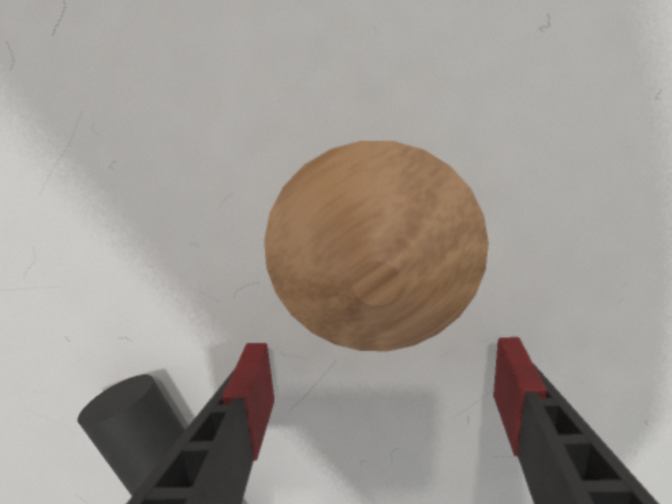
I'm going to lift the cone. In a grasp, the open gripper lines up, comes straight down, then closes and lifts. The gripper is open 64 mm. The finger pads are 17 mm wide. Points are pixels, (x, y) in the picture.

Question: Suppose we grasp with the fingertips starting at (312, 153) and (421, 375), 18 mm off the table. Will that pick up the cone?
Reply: No
